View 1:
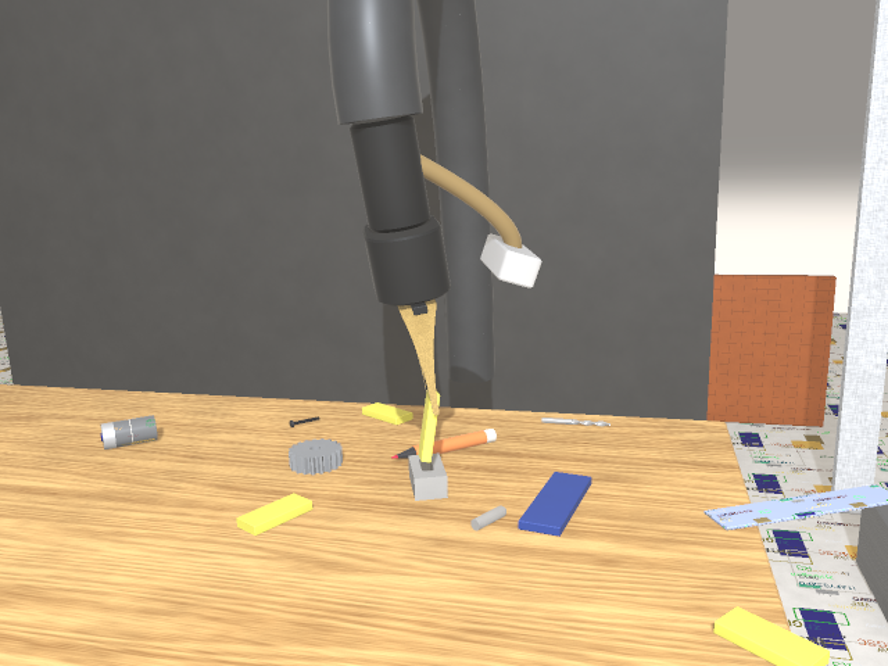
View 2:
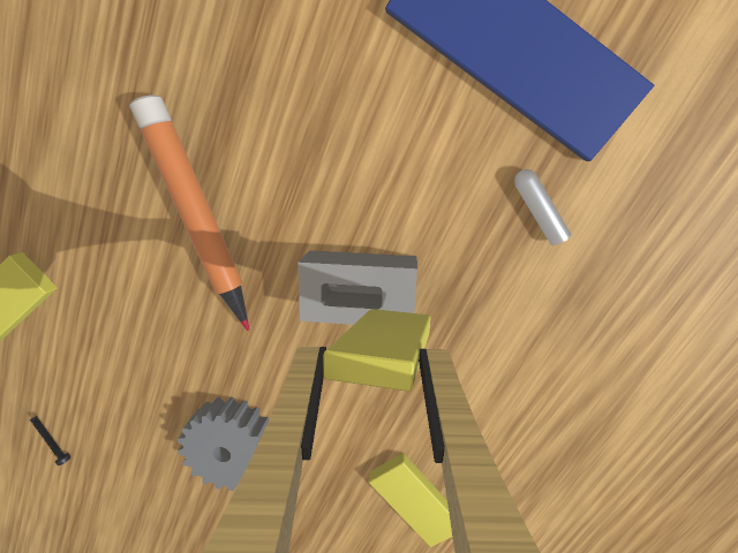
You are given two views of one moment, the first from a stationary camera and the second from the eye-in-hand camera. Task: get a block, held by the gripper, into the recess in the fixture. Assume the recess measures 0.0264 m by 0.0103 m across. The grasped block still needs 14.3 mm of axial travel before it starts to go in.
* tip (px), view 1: [424, 458]
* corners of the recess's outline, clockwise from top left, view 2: [320, 283], [382, 286], [381, 309], [321, 305]
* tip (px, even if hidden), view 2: [399, 321]
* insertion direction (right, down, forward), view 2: [0.10, -0.32, 0.94]
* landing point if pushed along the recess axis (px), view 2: [400, 307]
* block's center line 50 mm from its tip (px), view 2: [371, 364]
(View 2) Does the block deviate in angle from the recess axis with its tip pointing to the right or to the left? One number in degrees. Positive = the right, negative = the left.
9.1
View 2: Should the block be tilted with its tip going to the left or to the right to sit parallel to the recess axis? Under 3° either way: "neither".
left
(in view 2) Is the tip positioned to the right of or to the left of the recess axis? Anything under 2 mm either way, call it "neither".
right
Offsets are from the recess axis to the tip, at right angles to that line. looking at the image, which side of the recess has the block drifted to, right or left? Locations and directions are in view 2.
right
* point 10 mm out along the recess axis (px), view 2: [347, 305]
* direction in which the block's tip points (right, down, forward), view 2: [0.22, -0.13, 0.97]
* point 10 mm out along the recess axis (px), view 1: [425, 453]
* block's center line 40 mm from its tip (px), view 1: [430, 410]
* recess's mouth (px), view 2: [351, 296]
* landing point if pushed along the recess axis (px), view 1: [424, 474]
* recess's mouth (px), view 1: [426, 464]
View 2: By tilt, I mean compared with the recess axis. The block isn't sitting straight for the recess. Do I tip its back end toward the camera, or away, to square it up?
Away
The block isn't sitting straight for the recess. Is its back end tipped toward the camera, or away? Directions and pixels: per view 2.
Toward
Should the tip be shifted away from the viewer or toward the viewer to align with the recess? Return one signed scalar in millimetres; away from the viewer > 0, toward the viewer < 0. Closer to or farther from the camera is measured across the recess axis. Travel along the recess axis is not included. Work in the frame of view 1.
21.3
